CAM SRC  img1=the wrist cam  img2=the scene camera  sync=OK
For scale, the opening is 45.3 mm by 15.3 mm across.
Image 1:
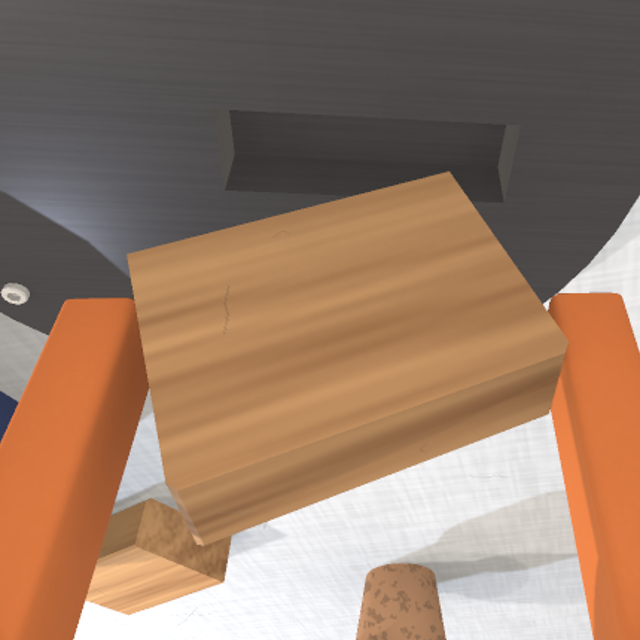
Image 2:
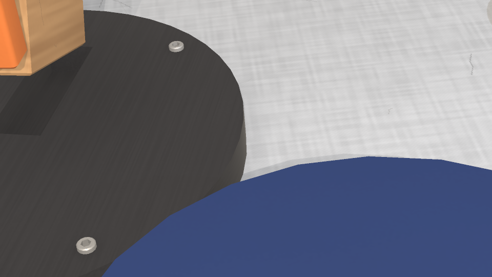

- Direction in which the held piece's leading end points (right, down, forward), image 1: [-0.38, -0.65, 0.65]
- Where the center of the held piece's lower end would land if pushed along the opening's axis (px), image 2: [46, 105]
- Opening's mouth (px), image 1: [367, 158]
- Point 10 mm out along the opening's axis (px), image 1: [365, 200]

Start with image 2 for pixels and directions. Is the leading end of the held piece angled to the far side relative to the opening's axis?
No

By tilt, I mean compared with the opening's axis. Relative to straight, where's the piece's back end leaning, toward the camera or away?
It's leaning away from the camera.
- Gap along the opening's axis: 15 mm
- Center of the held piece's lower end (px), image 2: [34, 58]

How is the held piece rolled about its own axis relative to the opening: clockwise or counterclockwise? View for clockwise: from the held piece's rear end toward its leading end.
Counterclockwise
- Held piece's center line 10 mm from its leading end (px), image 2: [32, 21]

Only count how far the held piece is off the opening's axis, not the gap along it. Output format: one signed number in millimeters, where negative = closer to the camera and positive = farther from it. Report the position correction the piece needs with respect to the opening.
10

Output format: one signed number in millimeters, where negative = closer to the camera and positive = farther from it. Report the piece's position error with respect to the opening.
-10
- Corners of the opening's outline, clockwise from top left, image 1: [213, 109], [520, 125], [504, 202], [224, 190]

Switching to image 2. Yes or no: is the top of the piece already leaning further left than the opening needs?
no

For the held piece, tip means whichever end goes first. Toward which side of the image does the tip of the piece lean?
Left
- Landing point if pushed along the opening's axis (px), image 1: [311, 177]
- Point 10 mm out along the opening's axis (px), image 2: [35, 57]
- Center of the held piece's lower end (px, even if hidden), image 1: [302, 244]
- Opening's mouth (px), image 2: [43, 87]

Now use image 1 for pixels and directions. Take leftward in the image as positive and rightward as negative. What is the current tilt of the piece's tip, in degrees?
21°

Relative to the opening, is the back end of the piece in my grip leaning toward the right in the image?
Yes
